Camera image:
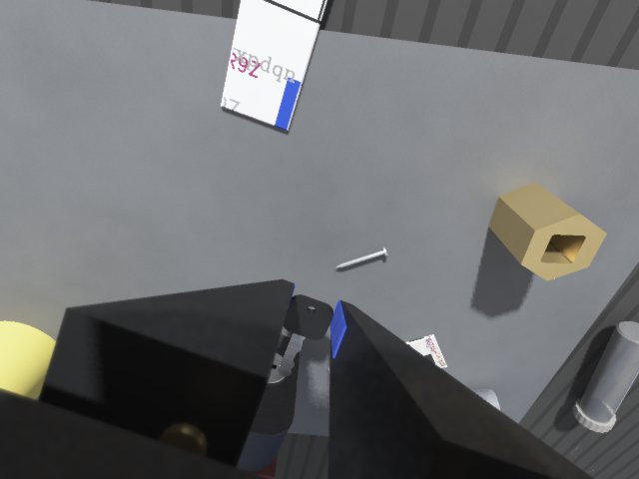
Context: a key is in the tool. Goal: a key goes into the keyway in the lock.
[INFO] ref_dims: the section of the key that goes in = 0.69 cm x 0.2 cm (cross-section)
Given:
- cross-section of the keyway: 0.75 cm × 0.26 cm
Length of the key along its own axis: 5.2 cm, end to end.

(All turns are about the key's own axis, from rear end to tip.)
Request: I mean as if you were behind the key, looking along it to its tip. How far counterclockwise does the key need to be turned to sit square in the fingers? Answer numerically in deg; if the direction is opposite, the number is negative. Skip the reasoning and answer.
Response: 0
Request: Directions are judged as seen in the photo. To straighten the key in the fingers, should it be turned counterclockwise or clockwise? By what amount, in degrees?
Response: 0°
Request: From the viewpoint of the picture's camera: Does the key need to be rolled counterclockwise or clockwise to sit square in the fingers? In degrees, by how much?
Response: 0°
